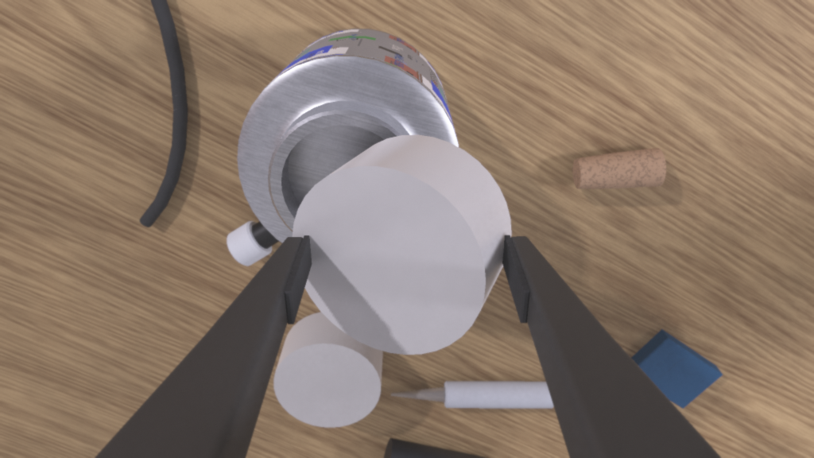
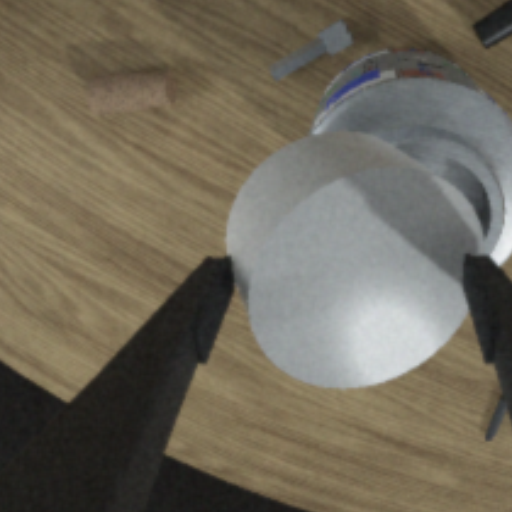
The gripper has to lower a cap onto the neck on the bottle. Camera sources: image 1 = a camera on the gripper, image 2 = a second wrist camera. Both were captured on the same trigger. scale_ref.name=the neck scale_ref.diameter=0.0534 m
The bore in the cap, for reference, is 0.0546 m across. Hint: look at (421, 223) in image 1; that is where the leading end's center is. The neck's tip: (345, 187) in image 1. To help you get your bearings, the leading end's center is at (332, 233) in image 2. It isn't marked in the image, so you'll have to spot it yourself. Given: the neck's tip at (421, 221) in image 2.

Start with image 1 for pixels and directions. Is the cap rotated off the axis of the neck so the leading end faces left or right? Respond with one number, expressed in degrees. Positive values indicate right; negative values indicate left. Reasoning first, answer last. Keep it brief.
Leading end at (421, 223)
30 mm back along its center line: (384, 265)
If it were straight, that would be at (424, 269)
The difference has a component of 40.2 px left
At about 3.62 px/mm, that's 40.2 / 3.62 = 11.1 mm
Its back end leans asin(11.1 / 30) = 22° that way, so its leading end points right
=> 22
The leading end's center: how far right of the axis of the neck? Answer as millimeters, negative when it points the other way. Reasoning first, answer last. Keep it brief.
Leading end at (421, 223), neck at (345, 187)
Gap along the axis ≈ 18.3 mm
Pushed straight on, it lands at (420, 200)
Its miss has a component of 76.5 px right
Scale that way ≈ 2.89 px/mm
Offset = 76.5 / 2.89 = 26.5 mm
=> 26.5
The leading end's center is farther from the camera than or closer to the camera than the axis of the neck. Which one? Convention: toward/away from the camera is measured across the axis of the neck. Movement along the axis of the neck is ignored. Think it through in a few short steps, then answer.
Image 1: leading end at (421, 223), neck at (345, 187)
Image 2: leading end at (332, 233), neck at (421, 221)
Let g be the gap along the axis, d the offset away from image 1's camera, and s the offset to the right in image 1
s ≈ 26.5 mm
In image 1 it looks 4.9 mm out along the axis: 0.38 g + 0.91 d - 0.16 s = 4.9
In image 2 it looks -1.7 mm out along the axis: 0.44 g - 0.85 d - 0.29 s = -1.7
Solving: g = 18.3 mm, d = 2.4 mm
=> farther
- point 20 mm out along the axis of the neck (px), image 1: (339, 210)
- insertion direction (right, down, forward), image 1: [-0.01, -0.43, 0.90]
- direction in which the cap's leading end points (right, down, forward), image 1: [0.36, -0.40, 0.84]
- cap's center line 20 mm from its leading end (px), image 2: (359, 267)
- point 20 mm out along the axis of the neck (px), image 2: (428, 251)
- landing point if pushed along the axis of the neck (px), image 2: (335, 207)
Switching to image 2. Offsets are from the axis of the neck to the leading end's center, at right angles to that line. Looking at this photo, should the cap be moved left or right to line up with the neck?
It should be moved right.
